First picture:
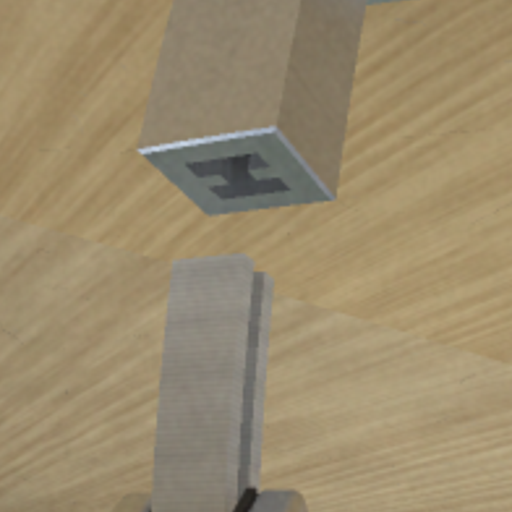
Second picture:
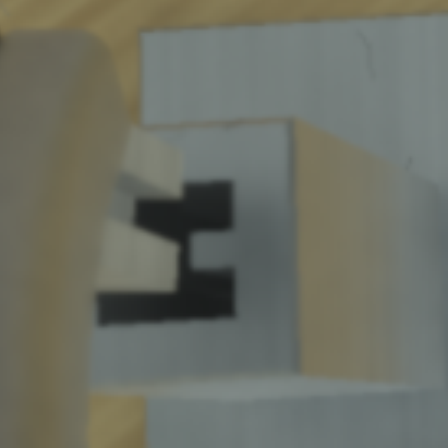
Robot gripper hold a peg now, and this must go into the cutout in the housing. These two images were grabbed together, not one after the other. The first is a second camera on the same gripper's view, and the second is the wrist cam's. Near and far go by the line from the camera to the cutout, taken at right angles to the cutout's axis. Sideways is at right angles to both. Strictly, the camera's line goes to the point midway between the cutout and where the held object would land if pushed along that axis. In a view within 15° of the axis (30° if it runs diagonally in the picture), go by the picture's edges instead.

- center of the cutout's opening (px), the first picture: [238, 177]
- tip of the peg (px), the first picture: [224, 269]
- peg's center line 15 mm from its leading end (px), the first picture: [211, 407]
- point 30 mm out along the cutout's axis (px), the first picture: [202, 446]
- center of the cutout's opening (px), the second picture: [164, 252]
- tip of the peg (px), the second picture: [108, 221]
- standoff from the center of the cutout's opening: 10.5 mm
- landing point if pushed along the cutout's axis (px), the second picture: [172, 236]
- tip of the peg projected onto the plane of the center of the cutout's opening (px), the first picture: [238, 181]

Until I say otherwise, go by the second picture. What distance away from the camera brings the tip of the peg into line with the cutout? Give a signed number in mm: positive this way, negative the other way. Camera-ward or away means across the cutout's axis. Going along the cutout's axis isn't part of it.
+0.2

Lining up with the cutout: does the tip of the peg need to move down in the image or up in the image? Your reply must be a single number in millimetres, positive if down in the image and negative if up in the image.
+1.1

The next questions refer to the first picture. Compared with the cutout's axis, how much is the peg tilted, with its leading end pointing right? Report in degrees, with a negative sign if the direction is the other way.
-2

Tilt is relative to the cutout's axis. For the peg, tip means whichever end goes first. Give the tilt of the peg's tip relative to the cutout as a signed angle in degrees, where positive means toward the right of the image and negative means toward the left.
-2°
